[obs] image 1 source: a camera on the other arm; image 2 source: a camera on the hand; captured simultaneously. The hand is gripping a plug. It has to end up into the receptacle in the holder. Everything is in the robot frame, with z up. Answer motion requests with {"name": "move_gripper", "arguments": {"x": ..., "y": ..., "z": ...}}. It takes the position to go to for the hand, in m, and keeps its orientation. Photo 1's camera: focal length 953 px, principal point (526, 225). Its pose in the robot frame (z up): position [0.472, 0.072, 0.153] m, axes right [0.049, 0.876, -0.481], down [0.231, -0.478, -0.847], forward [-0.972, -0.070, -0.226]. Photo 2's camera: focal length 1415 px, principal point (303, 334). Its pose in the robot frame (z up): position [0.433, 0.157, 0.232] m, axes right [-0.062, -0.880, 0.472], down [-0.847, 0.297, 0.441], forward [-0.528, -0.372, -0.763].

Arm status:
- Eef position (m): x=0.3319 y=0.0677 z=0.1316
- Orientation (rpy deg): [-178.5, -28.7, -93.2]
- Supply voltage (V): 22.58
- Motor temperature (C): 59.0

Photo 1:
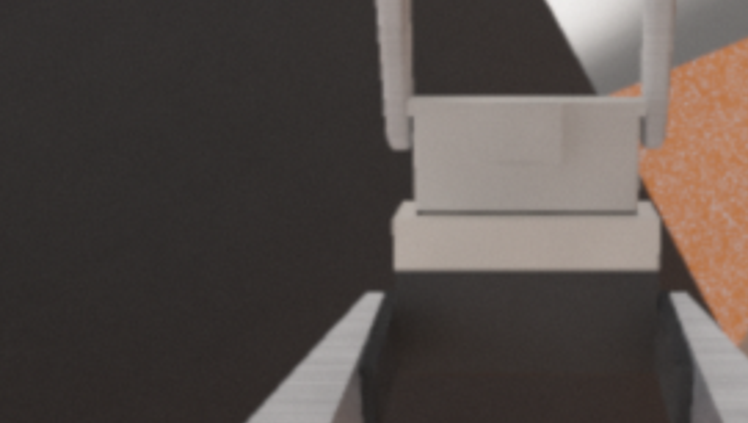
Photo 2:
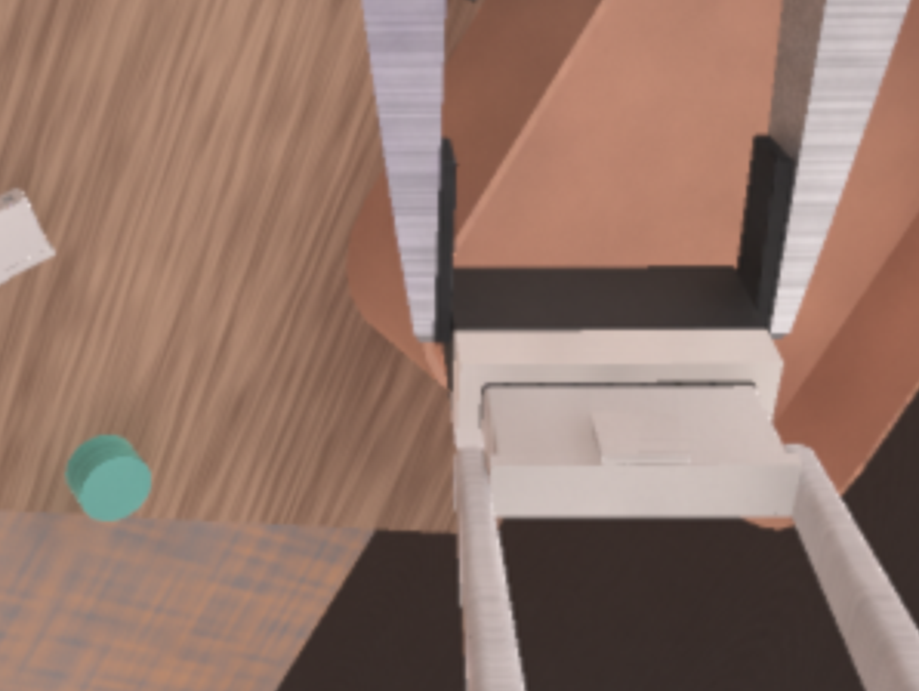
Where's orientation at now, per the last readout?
[-178.5, -28.7, -93.2]

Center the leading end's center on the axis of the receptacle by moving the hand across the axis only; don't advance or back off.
{"name": "move_gripper", "arguments": {"x": 0.3319, "y": 0.0677, "z": 0.1316}}
